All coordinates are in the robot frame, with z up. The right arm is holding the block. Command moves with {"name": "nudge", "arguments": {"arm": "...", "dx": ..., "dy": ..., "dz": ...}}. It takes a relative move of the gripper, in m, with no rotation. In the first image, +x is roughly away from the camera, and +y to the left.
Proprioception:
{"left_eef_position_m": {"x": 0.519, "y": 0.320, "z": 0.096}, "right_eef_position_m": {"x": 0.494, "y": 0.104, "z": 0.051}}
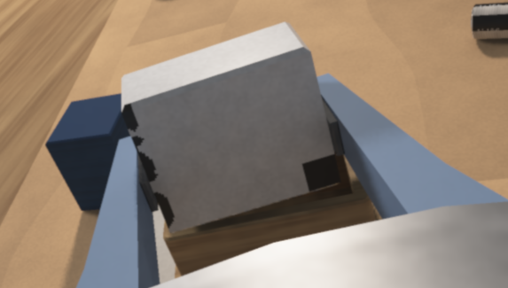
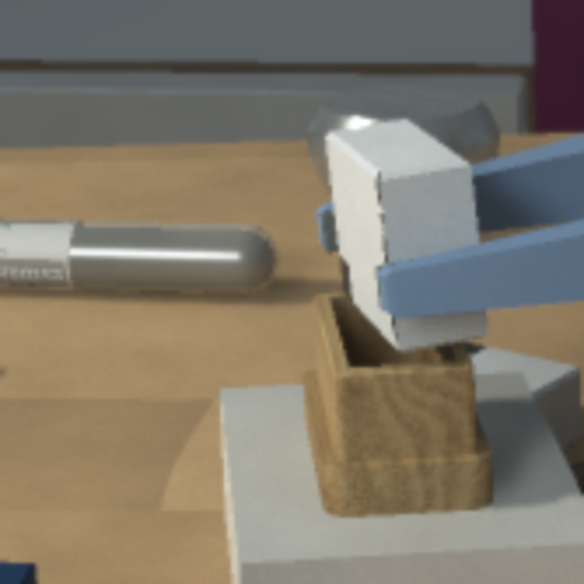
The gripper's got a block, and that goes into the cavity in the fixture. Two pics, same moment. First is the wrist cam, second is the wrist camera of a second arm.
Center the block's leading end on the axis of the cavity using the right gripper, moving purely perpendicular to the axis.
{"name": "nudge", "arguments": {"arm": "right", "dx": 0.003, "dy": -0.002, "dz": 0.000}}
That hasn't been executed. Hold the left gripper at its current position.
{"name": "nudge", "arguments": {"arm": "left", "dx": 0.000, "dy": 0.000, "dz": 0.000}}
